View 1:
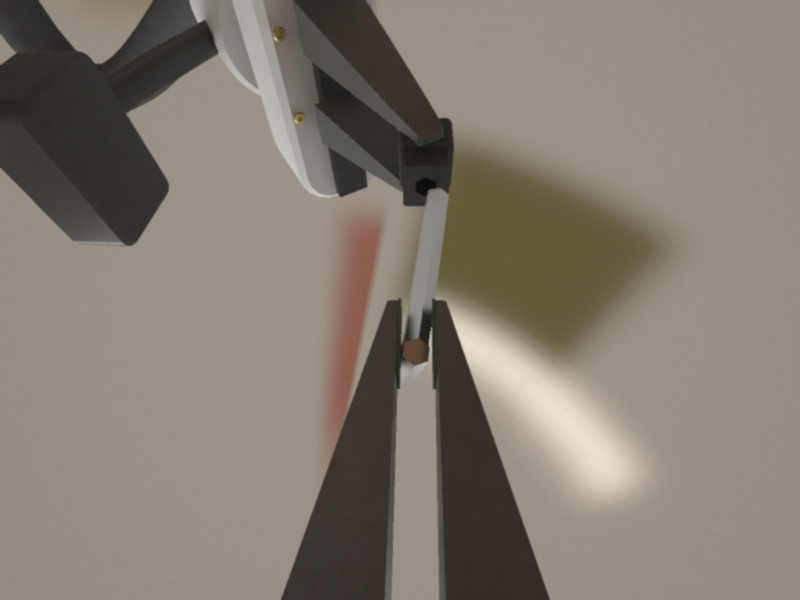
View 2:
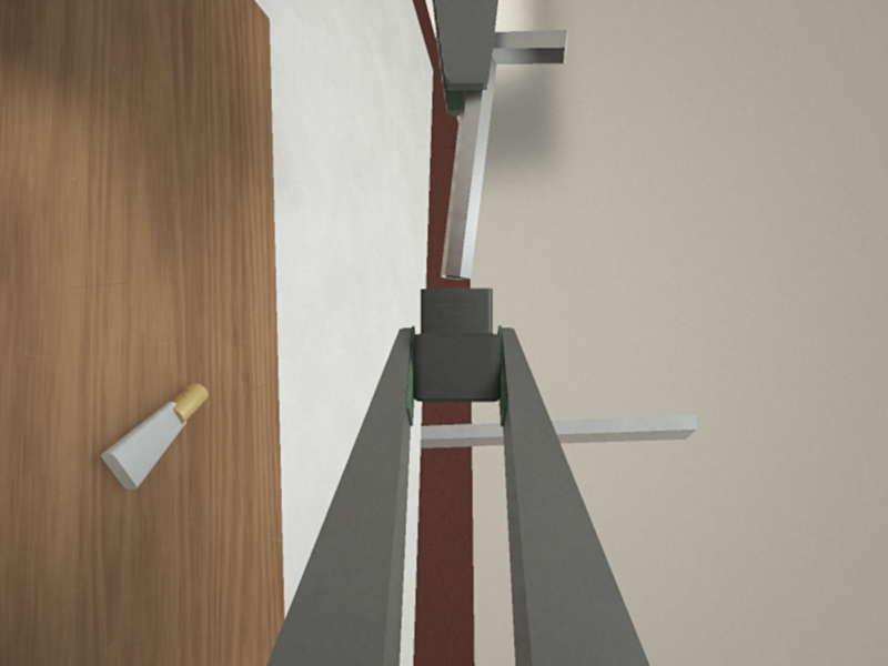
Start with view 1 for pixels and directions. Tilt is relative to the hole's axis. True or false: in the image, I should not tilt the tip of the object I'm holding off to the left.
False
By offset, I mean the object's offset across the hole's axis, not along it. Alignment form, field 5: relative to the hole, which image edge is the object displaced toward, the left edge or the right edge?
Right edge
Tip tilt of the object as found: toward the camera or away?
As found, the tip is tilted 6.7° toward the camera.
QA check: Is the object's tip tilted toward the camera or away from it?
The tip is tilted 6.7° toward the camera.
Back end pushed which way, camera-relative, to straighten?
Toward the camera.
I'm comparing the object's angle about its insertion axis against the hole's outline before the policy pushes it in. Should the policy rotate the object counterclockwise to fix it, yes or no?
Yes.
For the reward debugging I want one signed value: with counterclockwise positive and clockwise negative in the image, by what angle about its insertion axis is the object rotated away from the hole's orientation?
-12.4°
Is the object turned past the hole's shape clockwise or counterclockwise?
clockwise
